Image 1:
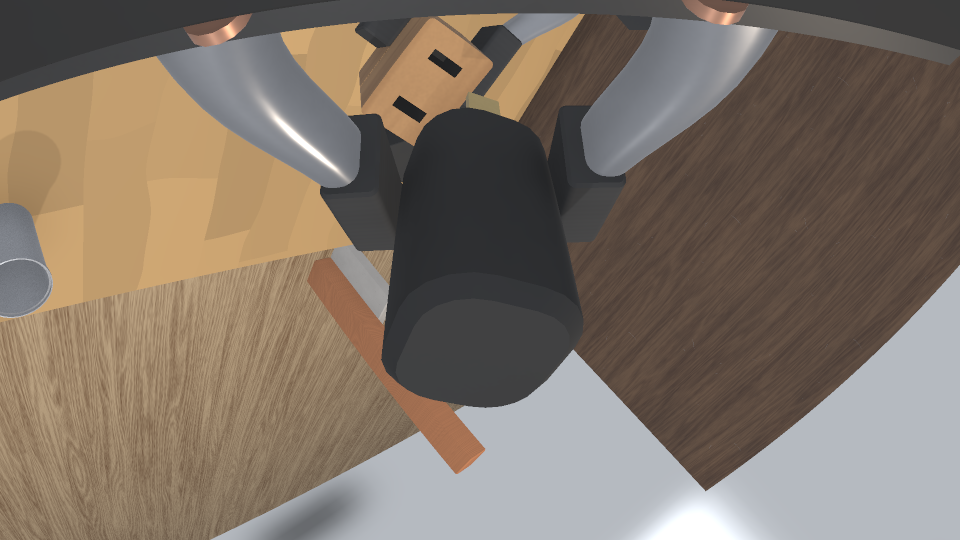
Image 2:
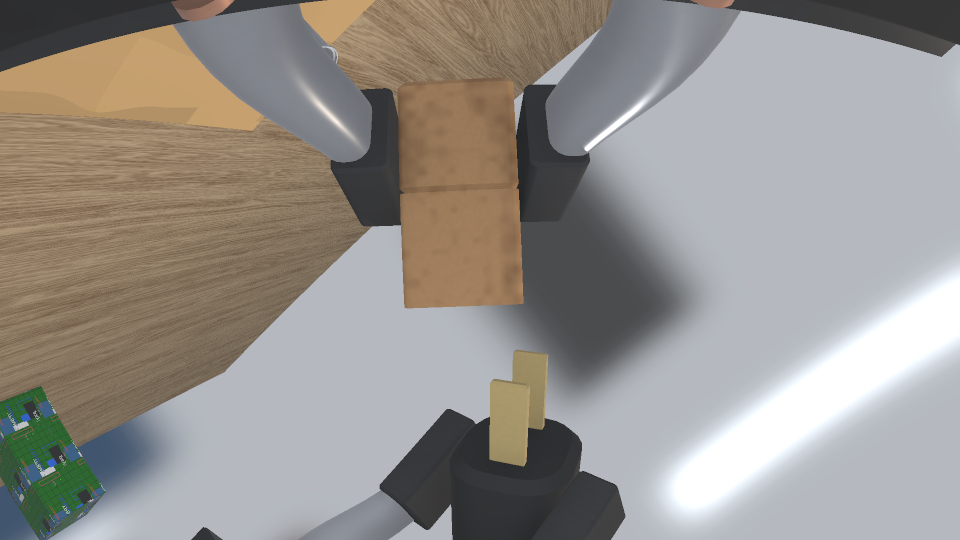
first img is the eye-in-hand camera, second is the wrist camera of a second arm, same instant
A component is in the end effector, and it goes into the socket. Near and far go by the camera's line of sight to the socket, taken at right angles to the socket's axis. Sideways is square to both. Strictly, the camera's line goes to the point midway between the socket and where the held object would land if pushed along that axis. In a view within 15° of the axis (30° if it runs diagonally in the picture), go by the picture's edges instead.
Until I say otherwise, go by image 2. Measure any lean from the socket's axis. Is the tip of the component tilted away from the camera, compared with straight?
No

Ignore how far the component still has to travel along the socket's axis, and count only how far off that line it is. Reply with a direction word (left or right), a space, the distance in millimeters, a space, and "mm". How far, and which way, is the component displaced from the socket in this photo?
right 9 mm

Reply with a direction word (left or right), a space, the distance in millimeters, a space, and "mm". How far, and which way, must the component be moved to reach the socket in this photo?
left 9 mm

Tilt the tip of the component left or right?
Left

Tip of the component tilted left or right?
Right

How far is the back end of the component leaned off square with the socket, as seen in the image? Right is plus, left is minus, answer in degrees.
-3°
